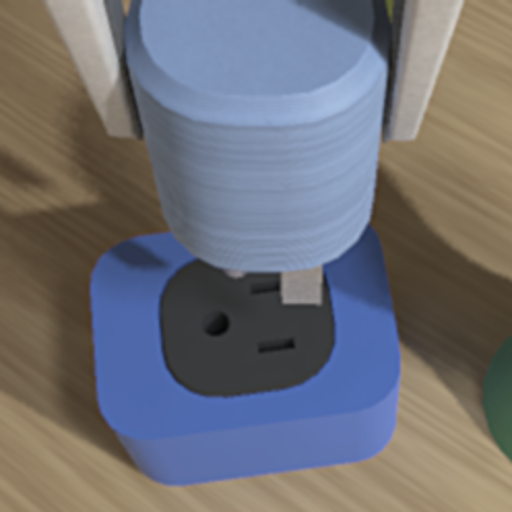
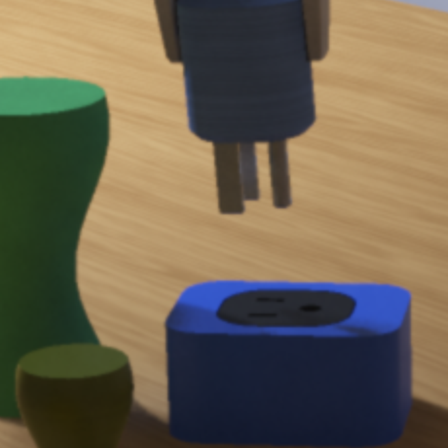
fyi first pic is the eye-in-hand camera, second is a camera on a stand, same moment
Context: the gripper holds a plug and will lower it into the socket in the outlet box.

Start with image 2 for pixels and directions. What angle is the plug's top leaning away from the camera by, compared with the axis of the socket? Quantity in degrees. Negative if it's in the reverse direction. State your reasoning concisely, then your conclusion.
Tip at (259, 206)
30 mm back along its center line: (249, 87)
If it were straight, that would be at (256, 87)
The difference has a component of 0.3 px away from the camera
At about 0.91 px/mm, that's 0.3 / 0.91 = 0.3 mm
Its top leans asin(0.3 / 30) = 1° that way, so its tip points toward the camera
So: +1
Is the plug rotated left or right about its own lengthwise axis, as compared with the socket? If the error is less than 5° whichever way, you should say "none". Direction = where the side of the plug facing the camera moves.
Left
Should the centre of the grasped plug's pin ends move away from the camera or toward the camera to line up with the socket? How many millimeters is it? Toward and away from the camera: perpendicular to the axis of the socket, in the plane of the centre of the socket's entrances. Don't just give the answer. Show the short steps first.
Image 2: tip at (259, 206), socket at (286, 307)
Image 1: tip at (271, 266), socket at (246, 319)
Let g be the gap along the axis, d the offset away from image 2's camera, and s the offset to the right in image 2
s ≈ -6.0 mm
In image 2 it looks 25.2 mm out along the axis: 0.95 g + 0.3 d = 25.2
In image 1 it looks 7.5 mm out along the axis: 0.47 g - 0.88 d - 0.04 s = 7.5
Solving: g = 24.9 mm, d = 5.1 mm
So: Toward, 5.1 mm
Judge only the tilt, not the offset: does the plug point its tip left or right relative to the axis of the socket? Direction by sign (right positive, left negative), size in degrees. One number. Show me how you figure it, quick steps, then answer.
Tip at (259, 206)
30 mm back along its center line: (249, 87)
If it were straight, that would be at (256, 87)
The difference has a component of 7.2 px left
At about 4.12 px/mm, that's 7.2 / 4.12 = 1.7 mm
Its top leans asin(1.7 / 30) = 3° that way, so its tip points right
So: +3
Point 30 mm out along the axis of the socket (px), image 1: (225, 233)
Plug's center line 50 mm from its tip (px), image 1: (258, 44)
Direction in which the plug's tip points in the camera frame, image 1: [-0.01, 0.30, 0.95]
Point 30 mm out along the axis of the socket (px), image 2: (283, 191)
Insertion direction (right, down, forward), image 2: [0.00, 0.95, 0.31]
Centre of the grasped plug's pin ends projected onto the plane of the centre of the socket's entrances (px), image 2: (262, 302)
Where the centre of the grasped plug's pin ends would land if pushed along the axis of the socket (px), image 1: (283, 334)
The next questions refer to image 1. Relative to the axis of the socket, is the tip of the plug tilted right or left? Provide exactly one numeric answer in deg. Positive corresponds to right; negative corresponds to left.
-3
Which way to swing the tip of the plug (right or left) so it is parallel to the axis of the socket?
Right
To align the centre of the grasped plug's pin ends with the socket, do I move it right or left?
Left
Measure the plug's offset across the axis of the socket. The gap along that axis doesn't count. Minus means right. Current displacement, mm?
-6.4 mm
